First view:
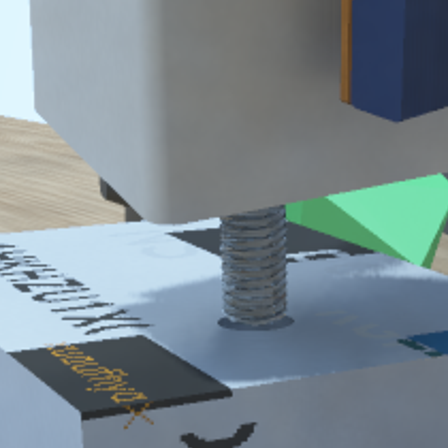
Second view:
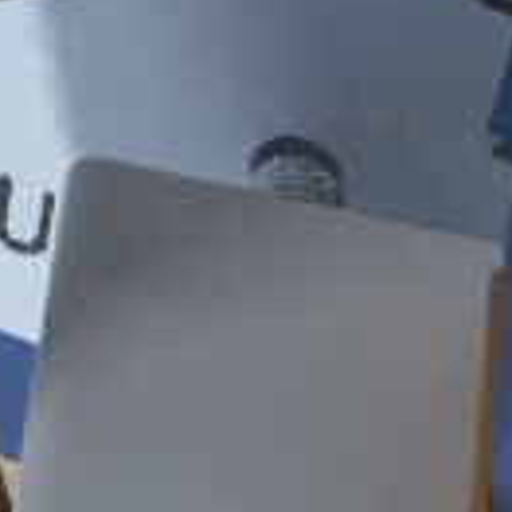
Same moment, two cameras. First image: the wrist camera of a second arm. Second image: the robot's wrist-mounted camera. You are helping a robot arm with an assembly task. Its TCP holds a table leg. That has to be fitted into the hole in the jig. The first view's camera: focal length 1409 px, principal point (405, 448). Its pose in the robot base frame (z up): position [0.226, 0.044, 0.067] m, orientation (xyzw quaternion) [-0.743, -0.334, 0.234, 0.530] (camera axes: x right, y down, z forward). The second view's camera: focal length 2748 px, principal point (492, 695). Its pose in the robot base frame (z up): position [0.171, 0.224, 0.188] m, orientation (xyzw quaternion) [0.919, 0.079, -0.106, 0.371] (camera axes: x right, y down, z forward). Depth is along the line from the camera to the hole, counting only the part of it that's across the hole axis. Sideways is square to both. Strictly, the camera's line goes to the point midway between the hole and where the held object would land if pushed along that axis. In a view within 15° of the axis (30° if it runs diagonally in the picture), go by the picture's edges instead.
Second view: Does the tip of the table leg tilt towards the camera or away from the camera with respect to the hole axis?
Towards
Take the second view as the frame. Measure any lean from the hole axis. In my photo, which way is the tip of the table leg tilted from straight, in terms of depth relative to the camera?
Toward the camera
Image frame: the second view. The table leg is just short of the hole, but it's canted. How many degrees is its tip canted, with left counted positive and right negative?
+14°
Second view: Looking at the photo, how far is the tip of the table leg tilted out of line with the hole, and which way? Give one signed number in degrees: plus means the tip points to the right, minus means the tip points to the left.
-14°
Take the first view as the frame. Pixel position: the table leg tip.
(255, 311)
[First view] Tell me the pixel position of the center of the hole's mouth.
(255, 321)
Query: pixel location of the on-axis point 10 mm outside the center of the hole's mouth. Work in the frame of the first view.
(252, 211)
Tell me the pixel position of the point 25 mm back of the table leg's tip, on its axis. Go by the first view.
(248, 37)
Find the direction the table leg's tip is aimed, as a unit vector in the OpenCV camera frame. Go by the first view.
[-0.04, 0.84, 0.55]
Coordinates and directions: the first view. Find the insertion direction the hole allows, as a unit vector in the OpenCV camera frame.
[-0.01, 0.94, 0.33]
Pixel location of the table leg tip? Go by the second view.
(293, 187)
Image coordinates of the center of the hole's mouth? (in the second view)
(298, 179)
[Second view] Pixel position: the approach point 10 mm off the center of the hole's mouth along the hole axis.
(252, 260)
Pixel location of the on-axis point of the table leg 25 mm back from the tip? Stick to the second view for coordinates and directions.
(251, 457)
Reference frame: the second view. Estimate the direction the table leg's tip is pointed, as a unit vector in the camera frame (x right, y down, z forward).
[0.06, -0.79, 0.61]
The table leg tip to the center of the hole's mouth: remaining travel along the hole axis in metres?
0.0010 m
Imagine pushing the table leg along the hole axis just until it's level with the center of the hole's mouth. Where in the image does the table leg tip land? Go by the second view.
(297, 180)
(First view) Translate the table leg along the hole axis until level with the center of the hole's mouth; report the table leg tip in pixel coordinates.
(255, 321)
